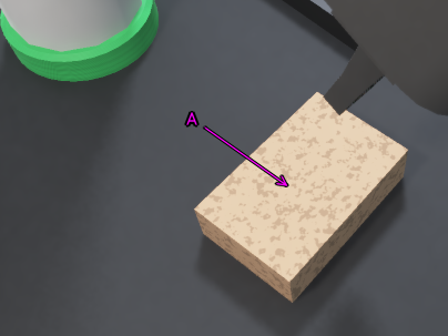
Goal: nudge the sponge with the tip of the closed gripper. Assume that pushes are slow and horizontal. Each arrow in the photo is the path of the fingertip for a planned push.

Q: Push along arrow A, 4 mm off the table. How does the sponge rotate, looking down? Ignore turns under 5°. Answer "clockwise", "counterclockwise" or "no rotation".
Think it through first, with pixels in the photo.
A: The push goes from (205, 127) to (286, 185).
In the photo, it goes mostly right.
The center of mass is at (305, 191). Projected to the push's height, it's at (306, 200).
The push's line passes through the center of mass.
Pushing right, through the center of mass, slides it with almost no turn.
Answer: no rotation
